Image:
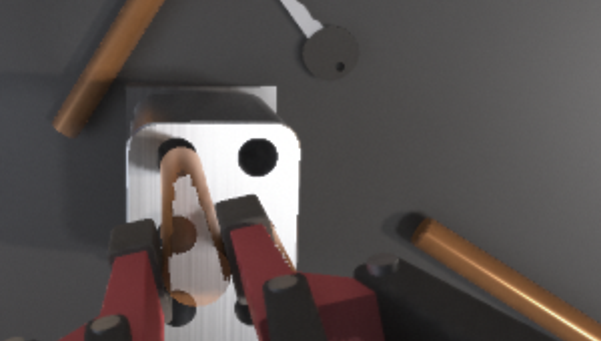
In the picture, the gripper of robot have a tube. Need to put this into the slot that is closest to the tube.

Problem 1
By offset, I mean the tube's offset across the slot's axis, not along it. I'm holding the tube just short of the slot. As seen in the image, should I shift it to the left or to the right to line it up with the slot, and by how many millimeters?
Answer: To the left, 1.1 mm
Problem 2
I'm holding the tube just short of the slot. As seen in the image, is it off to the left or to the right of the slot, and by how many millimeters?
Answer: To the right, 1.1 mm
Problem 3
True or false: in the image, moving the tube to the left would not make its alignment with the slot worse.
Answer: True
